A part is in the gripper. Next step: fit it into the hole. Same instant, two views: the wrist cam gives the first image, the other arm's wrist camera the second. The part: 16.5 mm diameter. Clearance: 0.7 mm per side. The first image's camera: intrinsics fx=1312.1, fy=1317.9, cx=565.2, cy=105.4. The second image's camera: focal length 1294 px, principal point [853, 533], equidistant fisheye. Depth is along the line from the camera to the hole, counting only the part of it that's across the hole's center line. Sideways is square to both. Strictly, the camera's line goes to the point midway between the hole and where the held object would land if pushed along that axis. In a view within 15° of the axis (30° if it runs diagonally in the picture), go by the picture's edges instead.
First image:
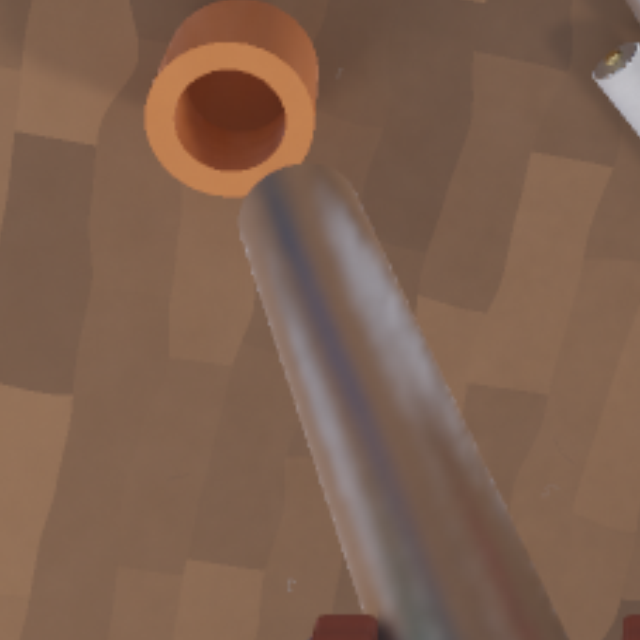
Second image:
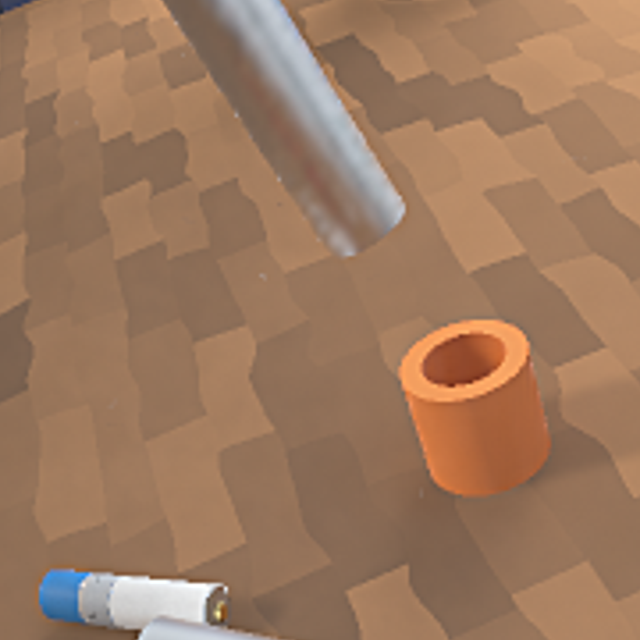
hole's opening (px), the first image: [230, 121]
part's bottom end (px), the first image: [299, 215]
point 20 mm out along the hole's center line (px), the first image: [218, 169]
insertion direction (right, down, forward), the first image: [-0.15, -0.35, 0.93]
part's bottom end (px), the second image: [366, 227]
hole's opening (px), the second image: [463, 359]
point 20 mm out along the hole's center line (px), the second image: [442, 277]
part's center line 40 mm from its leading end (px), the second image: [252, 50]
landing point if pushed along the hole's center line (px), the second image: [413, 389]
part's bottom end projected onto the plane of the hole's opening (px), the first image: [308, 116]

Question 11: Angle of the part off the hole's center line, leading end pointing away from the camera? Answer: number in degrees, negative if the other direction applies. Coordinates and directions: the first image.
-5

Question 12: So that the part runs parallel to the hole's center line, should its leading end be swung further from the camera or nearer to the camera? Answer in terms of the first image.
further

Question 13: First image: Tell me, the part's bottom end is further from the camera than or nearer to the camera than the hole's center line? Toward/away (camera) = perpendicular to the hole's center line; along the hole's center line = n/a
nearer

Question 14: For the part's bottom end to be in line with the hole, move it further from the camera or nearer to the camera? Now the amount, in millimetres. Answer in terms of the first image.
further, 3 mm

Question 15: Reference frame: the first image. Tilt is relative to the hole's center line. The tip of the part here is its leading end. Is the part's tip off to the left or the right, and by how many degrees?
The left, 15°

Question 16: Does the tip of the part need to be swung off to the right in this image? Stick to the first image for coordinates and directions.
Yes.

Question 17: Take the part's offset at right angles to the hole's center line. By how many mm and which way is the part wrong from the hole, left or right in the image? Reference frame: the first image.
12 mm right
